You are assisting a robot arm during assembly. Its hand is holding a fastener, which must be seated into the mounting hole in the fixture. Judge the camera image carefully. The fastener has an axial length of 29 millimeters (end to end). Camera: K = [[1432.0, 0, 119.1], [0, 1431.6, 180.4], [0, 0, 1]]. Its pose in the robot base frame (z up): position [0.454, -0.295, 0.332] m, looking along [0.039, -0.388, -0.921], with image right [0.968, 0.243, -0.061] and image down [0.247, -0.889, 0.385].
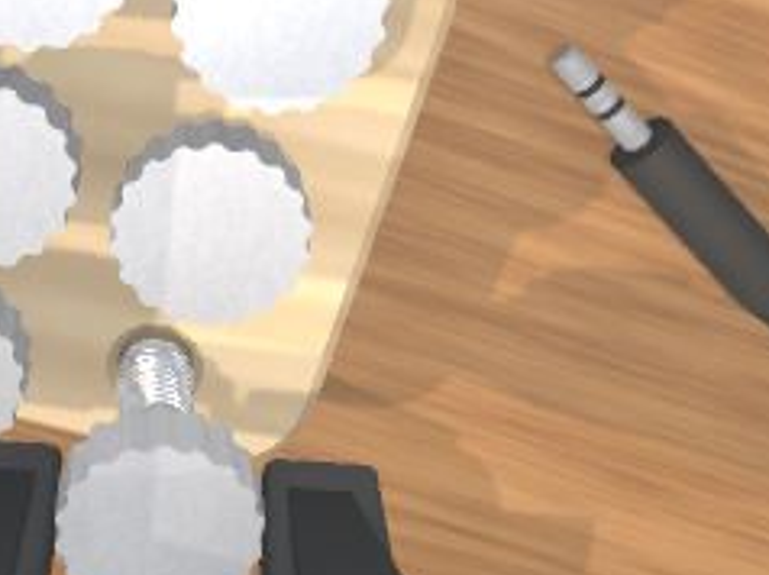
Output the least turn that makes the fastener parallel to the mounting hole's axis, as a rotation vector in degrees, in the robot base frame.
[1, -3, 0]

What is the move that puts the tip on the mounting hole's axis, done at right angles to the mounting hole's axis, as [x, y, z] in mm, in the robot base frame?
[0.0, 0.0, 0.0]

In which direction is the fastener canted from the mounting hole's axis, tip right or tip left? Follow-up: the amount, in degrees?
3.1 degrees left

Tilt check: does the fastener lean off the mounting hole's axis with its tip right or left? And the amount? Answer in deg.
3.1 degrees left

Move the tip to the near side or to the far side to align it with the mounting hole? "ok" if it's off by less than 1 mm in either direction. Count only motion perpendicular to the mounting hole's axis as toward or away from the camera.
ok

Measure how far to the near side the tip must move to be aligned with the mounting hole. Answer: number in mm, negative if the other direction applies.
0.0

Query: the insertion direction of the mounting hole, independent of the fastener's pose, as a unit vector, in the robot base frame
[0.00, 0.00, -1.00]

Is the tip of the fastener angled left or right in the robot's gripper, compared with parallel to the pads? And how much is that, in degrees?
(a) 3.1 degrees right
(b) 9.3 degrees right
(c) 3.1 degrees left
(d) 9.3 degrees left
c

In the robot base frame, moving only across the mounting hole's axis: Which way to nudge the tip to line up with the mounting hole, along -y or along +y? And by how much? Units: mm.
0.0 mm
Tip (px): (154, 369)
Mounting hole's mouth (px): (155, 367)
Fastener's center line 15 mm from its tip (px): (157, 446)
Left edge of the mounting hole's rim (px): (117, 364)
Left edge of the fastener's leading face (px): (119, 367)
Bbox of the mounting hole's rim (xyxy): [117, 334, 192, 400]
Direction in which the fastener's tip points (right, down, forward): [0.01, -0.39, 0.92]
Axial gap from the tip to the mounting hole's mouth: 0.3 mm
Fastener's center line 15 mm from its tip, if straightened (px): (149, 445)
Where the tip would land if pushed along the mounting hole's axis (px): (155, 367)
